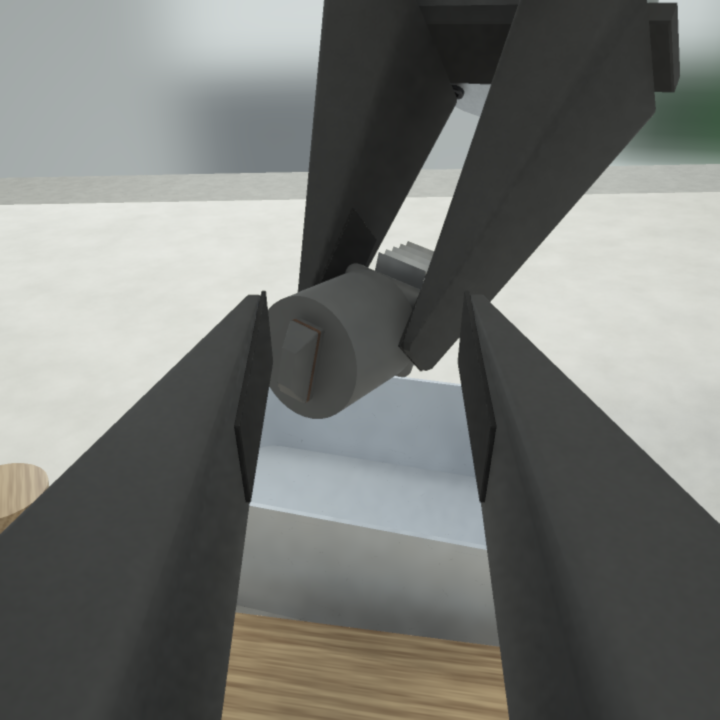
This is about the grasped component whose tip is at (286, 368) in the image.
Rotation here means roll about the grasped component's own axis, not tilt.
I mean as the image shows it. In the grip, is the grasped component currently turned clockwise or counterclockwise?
Clockwise
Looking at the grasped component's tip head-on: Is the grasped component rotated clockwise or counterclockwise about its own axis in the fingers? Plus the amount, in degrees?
Clockwise, 11°
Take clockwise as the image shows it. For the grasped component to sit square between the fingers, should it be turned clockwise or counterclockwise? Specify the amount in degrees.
Counterclockwise, 11°
